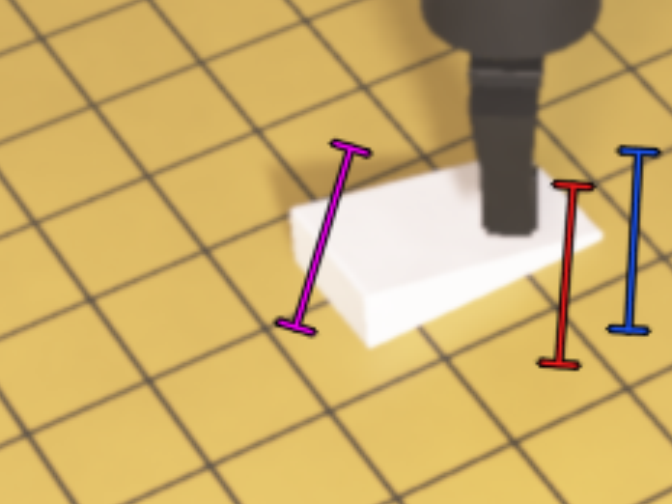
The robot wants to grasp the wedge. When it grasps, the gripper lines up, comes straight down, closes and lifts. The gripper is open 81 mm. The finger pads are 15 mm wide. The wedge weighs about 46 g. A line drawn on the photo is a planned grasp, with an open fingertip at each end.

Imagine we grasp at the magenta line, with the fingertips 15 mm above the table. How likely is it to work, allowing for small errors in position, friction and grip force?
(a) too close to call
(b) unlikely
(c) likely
b
